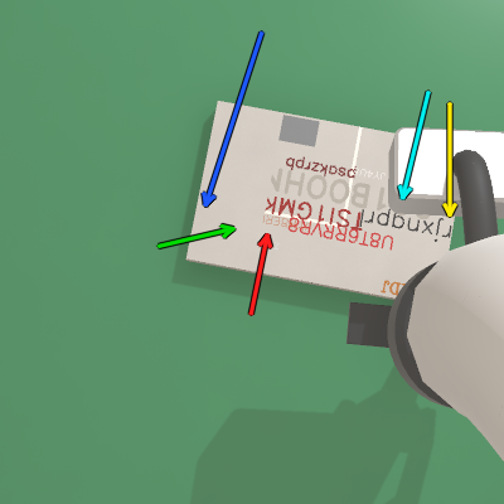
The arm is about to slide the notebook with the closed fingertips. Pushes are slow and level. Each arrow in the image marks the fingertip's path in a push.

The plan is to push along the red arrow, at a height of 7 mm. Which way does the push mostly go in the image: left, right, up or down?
up

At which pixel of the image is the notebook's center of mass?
(326, 203)

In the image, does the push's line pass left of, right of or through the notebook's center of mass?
Left of it

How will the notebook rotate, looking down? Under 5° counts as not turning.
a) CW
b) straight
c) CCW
a
